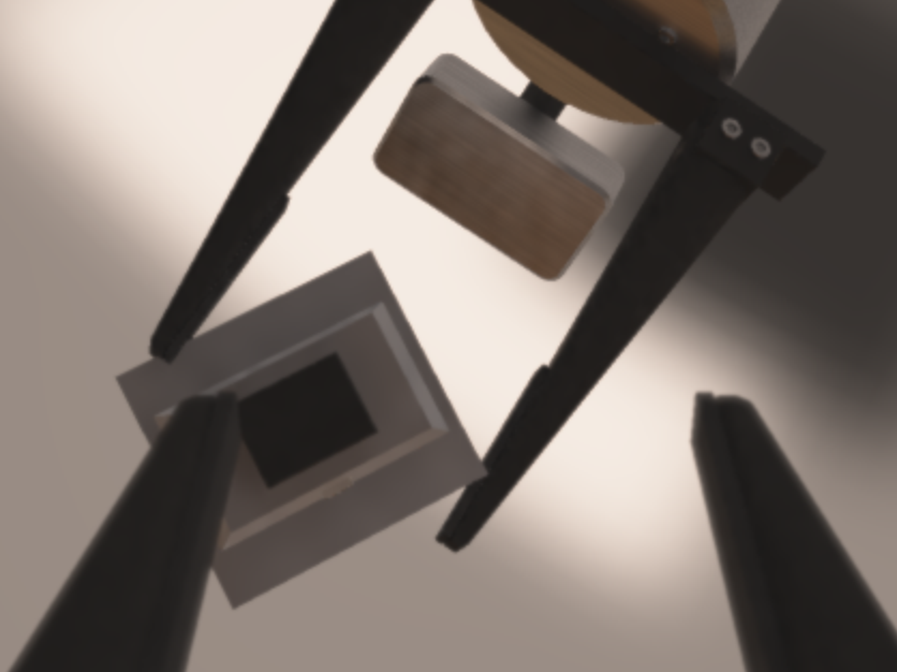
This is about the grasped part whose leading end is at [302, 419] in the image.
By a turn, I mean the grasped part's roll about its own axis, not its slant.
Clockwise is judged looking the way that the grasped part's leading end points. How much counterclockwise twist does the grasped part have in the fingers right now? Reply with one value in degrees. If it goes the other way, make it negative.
30
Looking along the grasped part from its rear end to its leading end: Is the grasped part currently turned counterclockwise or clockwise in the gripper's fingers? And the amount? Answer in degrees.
30° counterclockwise
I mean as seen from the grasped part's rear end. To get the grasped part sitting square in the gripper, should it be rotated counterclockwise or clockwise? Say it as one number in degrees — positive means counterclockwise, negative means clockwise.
-30
